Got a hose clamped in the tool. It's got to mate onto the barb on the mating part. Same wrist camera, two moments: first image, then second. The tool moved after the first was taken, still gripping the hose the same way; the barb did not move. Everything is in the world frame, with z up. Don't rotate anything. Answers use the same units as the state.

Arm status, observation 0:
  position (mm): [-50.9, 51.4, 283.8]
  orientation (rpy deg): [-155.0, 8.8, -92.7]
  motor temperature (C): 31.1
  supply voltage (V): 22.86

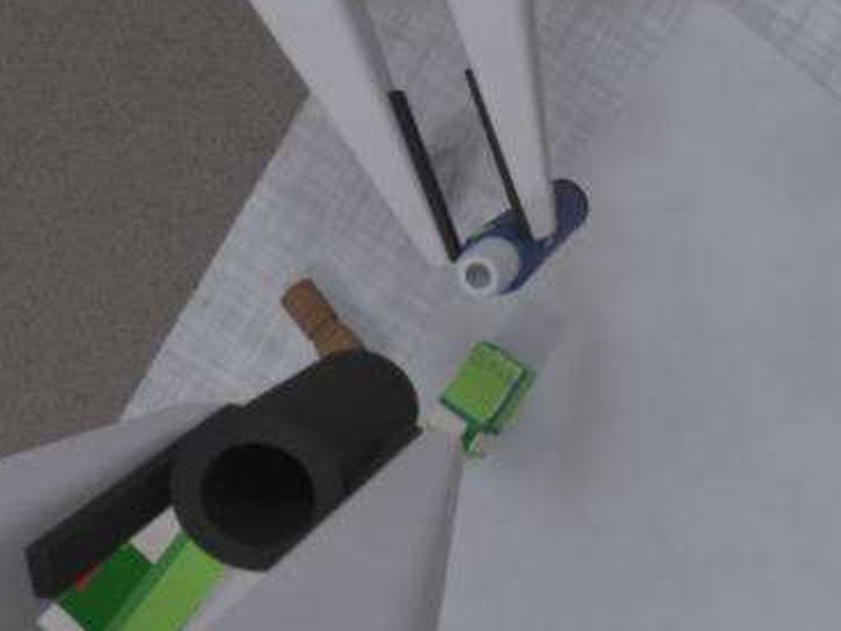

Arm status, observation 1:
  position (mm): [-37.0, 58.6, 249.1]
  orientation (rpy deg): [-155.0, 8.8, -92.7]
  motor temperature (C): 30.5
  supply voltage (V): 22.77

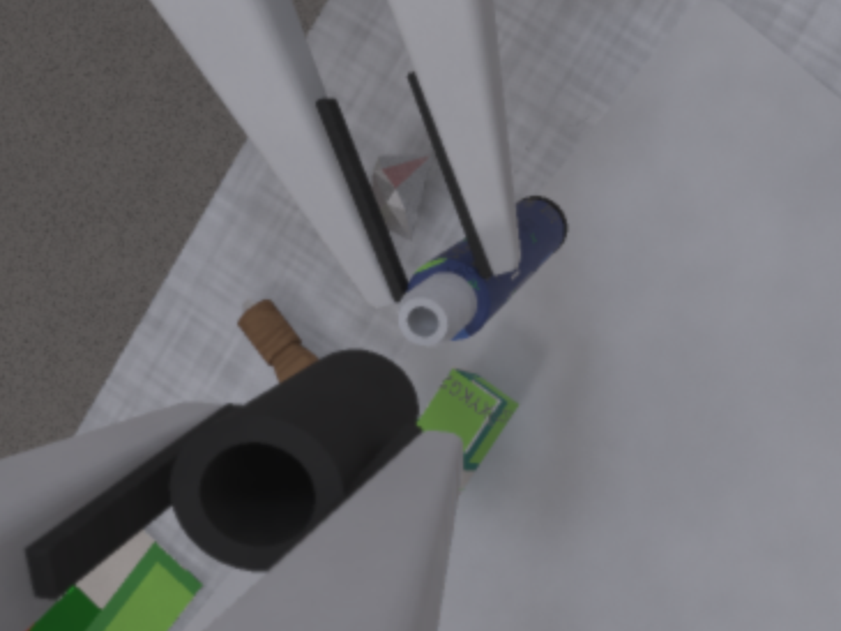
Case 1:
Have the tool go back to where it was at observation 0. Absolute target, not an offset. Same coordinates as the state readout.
[-50.9, 51.4, 283.8]
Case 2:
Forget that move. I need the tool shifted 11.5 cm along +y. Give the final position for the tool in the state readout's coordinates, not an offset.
[-37.0, 173.6, 249.1]
